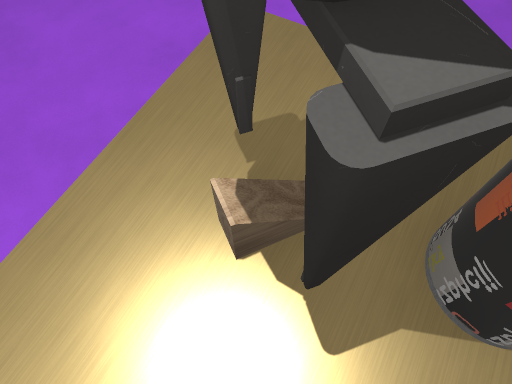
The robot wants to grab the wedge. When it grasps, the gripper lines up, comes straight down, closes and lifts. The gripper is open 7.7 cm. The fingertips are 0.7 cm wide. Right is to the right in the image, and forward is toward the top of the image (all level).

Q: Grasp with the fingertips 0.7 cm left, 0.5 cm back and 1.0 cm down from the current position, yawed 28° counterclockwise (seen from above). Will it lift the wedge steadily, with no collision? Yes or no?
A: Yes
